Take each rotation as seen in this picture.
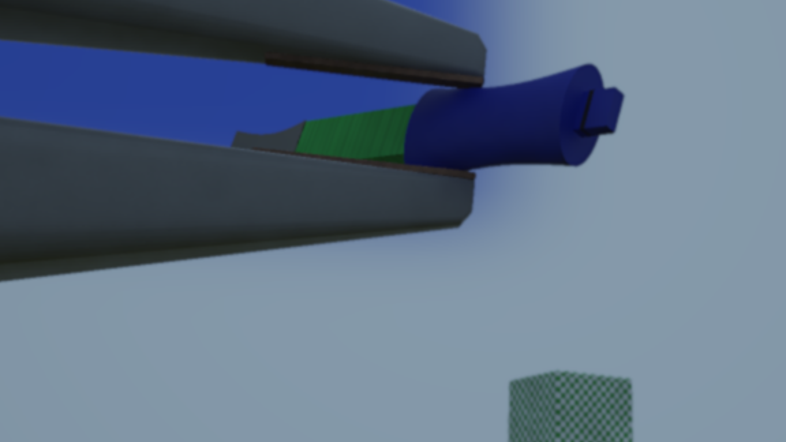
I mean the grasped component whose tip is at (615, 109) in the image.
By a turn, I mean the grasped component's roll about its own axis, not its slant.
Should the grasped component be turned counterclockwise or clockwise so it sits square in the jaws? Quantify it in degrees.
15° counterclockwise
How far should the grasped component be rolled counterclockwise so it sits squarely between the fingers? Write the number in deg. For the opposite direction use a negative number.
15
